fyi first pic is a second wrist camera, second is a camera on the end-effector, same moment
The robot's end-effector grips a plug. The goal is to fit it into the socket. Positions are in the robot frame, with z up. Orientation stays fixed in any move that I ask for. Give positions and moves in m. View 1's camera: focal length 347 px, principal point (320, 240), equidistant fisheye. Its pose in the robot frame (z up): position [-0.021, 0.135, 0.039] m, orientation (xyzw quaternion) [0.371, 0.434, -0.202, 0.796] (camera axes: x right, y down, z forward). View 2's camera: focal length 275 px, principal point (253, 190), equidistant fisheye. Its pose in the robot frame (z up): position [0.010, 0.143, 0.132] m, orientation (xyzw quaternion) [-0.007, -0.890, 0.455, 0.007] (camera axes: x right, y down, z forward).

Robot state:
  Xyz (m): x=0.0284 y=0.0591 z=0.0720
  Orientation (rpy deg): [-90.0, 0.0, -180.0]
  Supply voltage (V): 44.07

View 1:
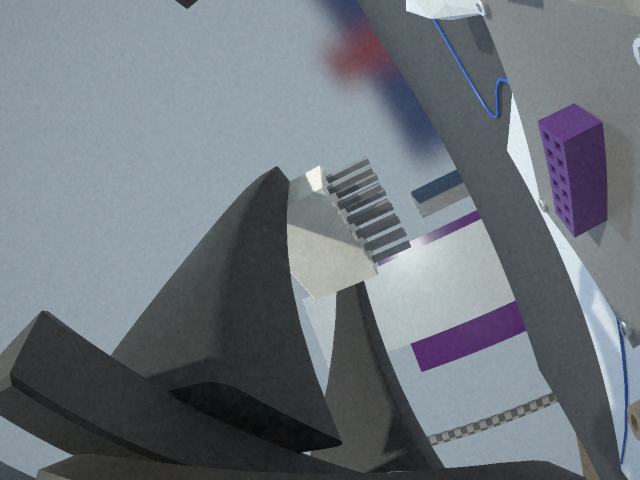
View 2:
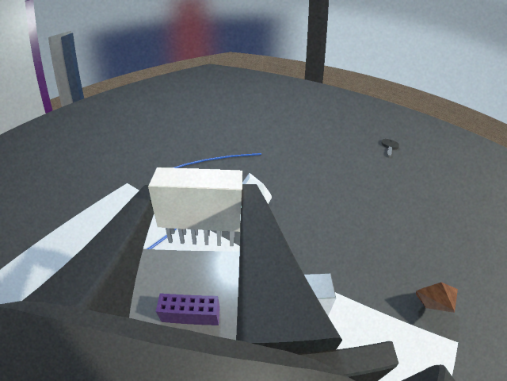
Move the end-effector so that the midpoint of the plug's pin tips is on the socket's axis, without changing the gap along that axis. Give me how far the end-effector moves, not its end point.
x=0.0129 y=0.0063 z=0.0000

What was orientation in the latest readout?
[-90.0, 0.0, -180.0]
